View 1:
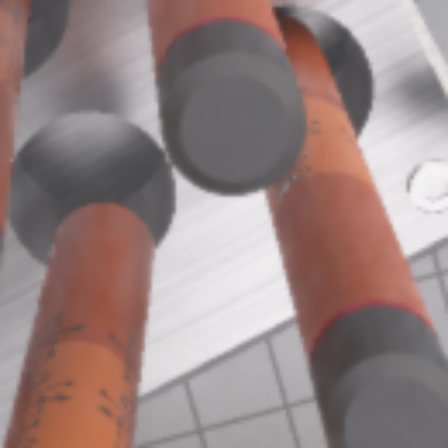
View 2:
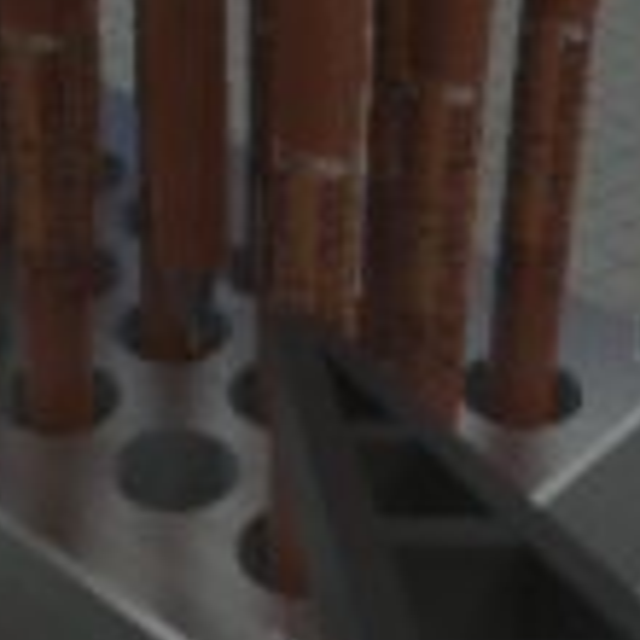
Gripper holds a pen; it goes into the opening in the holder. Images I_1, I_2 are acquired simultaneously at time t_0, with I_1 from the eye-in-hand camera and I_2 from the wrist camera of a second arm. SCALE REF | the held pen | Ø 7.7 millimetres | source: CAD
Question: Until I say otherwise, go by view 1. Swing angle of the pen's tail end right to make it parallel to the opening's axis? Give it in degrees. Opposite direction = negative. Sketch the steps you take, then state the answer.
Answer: Leading end at (109, 217)
50 mm back along its center line: (76, 402)
If it were straight, that would be at (115, 400)
The difference has a component of 38.5 px left
At about 15.96 px/mm, that's 38.5 / 15.96 = 2.4 mm
Its tail end leans asin(2.4 / 50) = 3° that way, so its leading end points right
So: 3
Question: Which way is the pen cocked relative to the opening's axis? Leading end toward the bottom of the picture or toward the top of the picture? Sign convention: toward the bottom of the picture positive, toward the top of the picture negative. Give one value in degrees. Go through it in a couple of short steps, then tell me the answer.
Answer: Leading end at (109, 217)
50 mm back along its center line: (76, 402)
If it were straight, that would be at (115, 400)
The difference has a component of 2.2 px toward the bottom of the picture
At about 15.3 px/mm, that's 2.2 / 15.3 = 0.1 mm
Its tail end leans asin(0.1 / 50) = 0° that way
So: 0
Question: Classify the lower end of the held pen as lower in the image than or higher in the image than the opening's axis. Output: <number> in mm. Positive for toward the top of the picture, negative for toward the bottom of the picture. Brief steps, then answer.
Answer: Leading end at (109, 217), opening at (91, 196)
Gap along the axis ≈ 16.2 mm
Pushed straight in, it lands at (108, 172)
Its miss has a component of 23.4 px toward the top of the picture
Scale that way ≈ 11.75 px/mm
Offset = 23.4 / 11.75 = 2.0 mm
So: 2.0
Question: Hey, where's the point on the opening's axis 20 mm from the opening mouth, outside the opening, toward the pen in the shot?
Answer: (91, 254)
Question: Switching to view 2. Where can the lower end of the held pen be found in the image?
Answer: (195, 349)
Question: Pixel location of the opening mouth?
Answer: (175, 468)
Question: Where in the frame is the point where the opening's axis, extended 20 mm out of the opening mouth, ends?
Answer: (172, 315)
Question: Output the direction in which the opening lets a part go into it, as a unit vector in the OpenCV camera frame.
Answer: [0.02, 0.87, 0.50]
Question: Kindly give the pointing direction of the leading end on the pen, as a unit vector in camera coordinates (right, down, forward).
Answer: [0.04, 0.89, 0.46]
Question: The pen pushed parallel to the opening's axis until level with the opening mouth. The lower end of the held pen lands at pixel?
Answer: (196, 473)
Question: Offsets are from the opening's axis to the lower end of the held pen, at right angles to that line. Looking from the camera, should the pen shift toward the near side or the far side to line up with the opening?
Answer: Far side
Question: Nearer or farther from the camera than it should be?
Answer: nearer
